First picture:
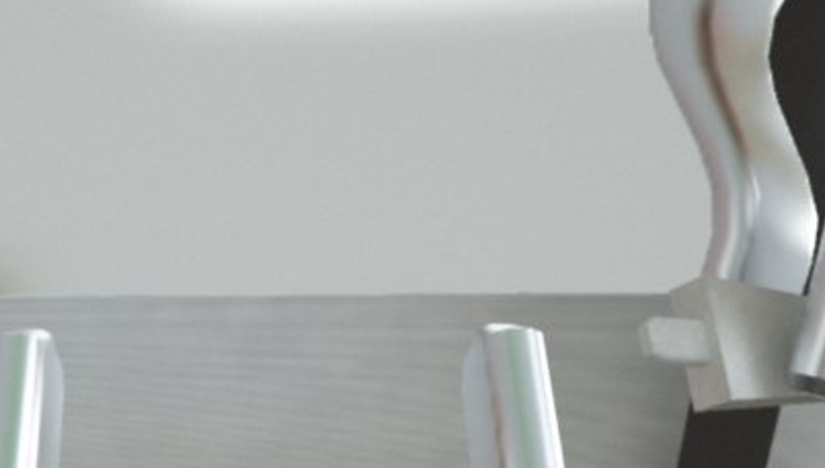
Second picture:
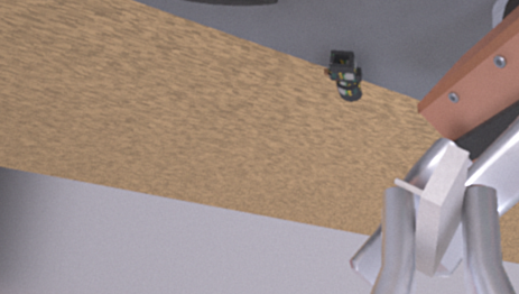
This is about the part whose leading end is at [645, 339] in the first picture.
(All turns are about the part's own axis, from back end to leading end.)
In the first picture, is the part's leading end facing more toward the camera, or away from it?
toward

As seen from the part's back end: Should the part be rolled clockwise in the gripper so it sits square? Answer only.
no

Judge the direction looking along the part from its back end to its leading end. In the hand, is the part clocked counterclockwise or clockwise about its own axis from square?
clockwise

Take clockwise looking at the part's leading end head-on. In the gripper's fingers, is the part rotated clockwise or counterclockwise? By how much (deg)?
counterclockwise, 27 deg
